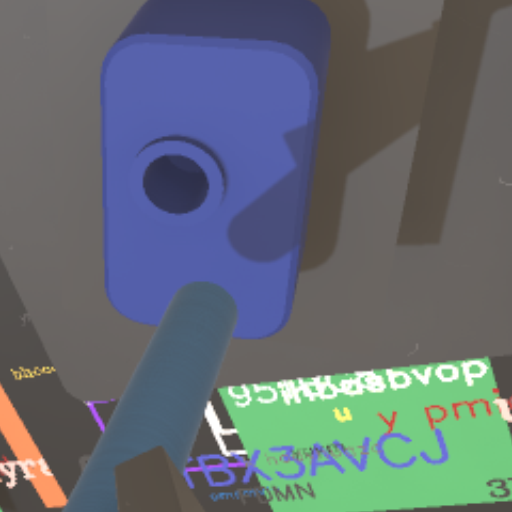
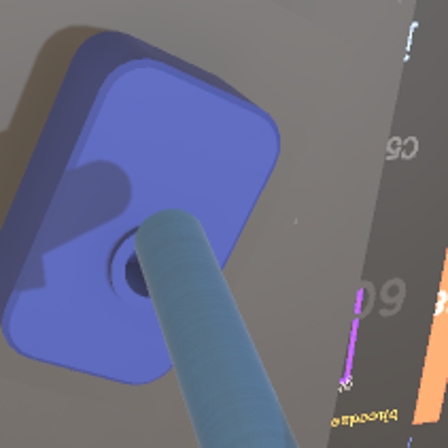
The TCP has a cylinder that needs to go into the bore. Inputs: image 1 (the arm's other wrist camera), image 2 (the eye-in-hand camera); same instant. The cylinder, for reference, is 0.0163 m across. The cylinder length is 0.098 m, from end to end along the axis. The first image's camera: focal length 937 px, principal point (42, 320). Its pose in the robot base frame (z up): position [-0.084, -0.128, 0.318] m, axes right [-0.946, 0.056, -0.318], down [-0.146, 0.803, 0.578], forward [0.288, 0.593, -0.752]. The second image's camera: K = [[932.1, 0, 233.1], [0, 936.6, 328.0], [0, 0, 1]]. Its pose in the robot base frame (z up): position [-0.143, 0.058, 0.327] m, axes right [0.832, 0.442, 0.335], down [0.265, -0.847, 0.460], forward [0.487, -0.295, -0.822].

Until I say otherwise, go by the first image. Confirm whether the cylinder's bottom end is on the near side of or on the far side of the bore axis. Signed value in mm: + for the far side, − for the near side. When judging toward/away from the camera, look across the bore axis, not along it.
12.9
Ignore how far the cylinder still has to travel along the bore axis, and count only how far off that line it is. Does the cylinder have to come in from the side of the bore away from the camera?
Yes
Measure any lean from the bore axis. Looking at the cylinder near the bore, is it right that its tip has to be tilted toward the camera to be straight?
Yes
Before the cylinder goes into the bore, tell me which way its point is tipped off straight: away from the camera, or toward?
Away
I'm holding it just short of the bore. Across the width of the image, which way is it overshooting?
To the right.
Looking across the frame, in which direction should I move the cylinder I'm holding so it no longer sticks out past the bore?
To the left.
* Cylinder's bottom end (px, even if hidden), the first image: (204, 310)
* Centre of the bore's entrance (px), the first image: (175, 184)
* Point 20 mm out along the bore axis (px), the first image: (157, 223)
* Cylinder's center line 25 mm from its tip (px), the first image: (183, 358)
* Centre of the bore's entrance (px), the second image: (155, 269)
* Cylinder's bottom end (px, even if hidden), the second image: (168, 237)
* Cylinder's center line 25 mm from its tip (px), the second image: (192, 300)
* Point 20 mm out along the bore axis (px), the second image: (177, 301)
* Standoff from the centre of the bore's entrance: 28.5 mm
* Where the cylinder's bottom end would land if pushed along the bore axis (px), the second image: (137, 194)
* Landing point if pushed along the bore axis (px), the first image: (224, 248)
